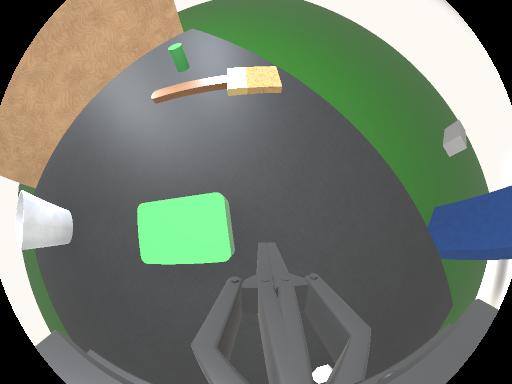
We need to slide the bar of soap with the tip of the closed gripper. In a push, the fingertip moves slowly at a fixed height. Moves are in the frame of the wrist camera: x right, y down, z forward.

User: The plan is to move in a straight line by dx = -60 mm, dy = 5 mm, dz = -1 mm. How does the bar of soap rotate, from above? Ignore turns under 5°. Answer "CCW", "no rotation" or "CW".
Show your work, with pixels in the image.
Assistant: The push goes from (266, 252) to (199, 255).
In the image, it goes mostly left.
The center of mass is at (183, 231).
The push's line passes below the center of mass.
Pushing left, below the center of mass, turns it clockwise.
Answer: CW

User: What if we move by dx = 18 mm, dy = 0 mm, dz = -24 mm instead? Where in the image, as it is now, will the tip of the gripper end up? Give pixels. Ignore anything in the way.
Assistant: (292, 262)

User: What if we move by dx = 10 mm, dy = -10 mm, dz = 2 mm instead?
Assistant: (278, 240)

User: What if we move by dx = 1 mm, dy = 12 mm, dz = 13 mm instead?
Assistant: (266, 258)

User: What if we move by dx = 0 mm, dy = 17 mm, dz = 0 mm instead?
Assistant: (266, 269)

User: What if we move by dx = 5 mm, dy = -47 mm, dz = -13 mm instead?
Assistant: (274, 199)
